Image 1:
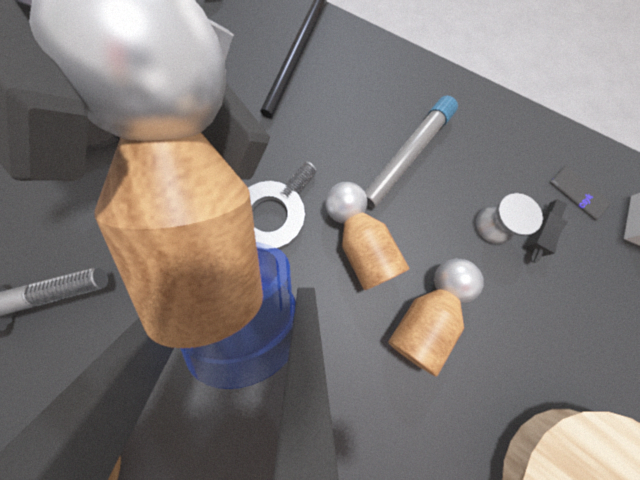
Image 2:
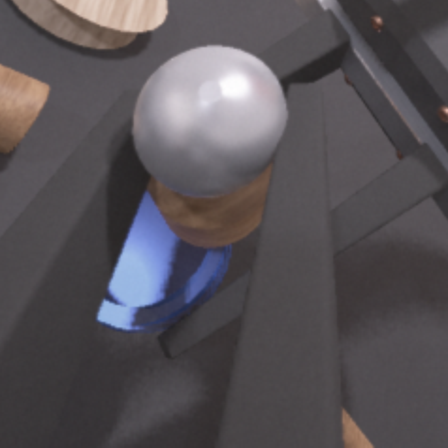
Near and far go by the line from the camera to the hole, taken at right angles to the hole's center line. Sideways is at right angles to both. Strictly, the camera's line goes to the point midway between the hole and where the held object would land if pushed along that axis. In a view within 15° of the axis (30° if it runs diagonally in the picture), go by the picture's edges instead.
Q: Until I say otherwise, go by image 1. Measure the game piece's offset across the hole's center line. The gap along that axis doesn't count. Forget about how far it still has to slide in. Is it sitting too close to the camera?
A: Yes

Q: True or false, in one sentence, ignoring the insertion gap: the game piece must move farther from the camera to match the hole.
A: True, it must move farther from the camera.

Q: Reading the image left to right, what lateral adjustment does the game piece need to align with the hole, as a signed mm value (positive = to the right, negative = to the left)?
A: +8 mm

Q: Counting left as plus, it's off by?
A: 8 mm
